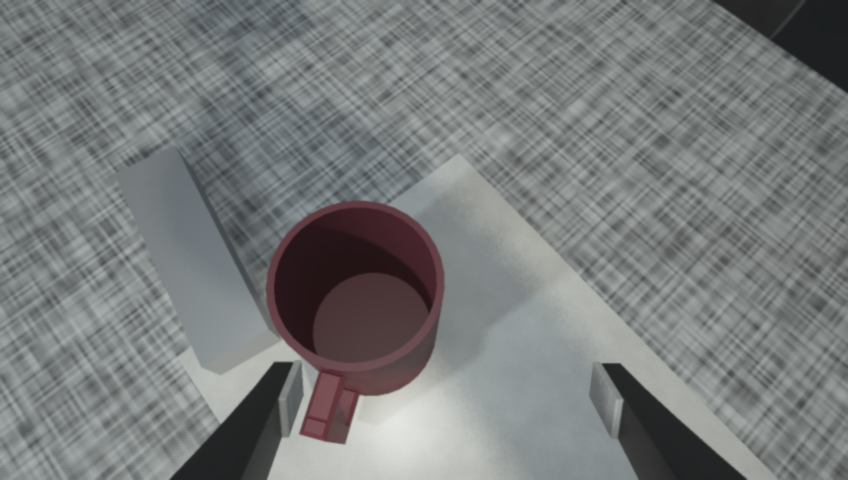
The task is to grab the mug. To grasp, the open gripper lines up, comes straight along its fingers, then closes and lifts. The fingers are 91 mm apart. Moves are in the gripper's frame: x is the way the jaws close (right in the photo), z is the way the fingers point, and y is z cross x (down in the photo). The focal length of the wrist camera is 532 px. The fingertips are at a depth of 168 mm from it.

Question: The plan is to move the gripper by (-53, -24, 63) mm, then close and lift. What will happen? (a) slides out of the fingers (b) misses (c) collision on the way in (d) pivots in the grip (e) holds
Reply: b

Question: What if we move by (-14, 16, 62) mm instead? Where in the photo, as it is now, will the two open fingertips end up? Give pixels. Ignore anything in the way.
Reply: (301, 330) and (510, 331)

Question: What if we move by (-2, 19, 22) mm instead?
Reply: (312, 388) and (561, 389)
